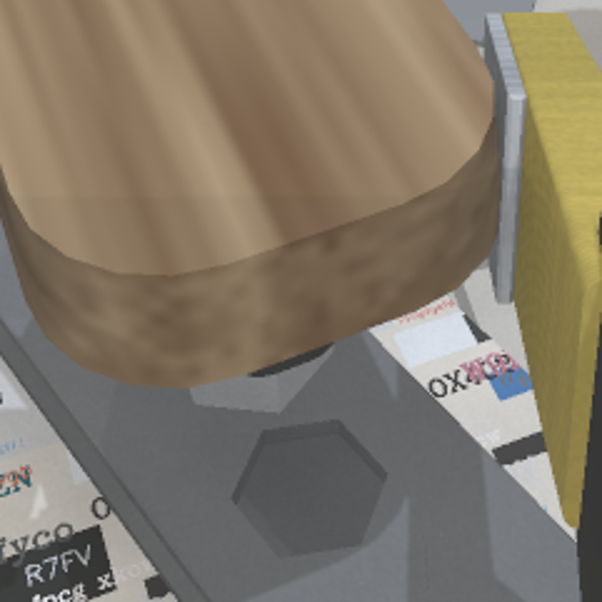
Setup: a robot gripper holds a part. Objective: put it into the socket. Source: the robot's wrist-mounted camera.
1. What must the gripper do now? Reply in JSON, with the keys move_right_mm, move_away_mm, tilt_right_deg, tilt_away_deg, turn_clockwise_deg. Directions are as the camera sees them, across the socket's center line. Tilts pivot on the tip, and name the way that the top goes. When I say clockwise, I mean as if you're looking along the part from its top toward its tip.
{"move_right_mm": 6.2, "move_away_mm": -9.4, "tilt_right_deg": 0, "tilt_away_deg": 0, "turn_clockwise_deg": -16}
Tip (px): [250, 348]
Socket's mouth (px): [309, 485]
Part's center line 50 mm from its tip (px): [217, 77]
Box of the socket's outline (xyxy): [234, 420, 385, 557]
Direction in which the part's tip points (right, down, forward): [0.01, 0.67, 0.74]
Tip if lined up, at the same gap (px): [304, 405]
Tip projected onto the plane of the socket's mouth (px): [261, 431]
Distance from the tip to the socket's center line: 11 mm
